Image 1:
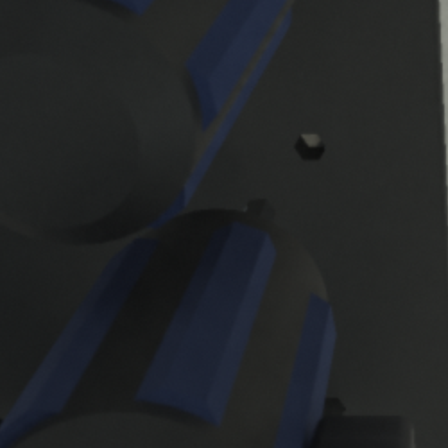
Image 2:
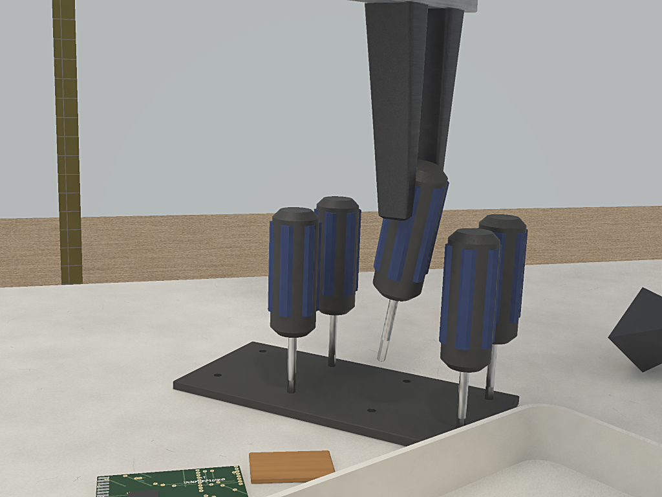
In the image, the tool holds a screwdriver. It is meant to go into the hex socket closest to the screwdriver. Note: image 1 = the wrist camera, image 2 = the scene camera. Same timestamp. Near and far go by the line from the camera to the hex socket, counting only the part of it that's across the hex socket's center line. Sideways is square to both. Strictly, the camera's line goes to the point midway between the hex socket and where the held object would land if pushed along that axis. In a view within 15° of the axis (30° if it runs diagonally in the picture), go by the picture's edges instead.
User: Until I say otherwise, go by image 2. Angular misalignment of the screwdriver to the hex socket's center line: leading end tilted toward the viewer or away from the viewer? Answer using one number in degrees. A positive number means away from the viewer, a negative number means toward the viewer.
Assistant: 12
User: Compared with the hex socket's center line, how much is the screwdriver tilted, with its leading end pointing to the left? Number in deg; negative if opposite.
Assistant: 8
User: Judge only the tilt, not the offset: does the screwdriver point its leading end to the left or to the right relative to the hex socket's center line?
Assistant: left
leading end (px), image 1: (259, 212)
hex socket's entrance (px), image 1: (309, 147)
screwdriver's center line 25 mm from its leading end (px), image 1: (231, 283)
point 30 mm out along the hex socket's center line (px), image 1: (253, 270)
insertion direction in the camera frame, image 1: [0.03, -0.39, 0.92]
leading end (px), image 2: (380, 359)
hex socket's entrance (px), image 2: (371, 410)
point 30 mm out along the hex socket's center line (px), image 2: (375, 340)
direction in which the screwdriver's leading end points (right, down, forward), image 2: [-0.16, 0.90, 0.41]
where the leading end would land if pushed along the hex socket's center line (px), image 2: (378, 410)
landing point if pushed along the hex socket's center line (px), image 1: (300, 128)
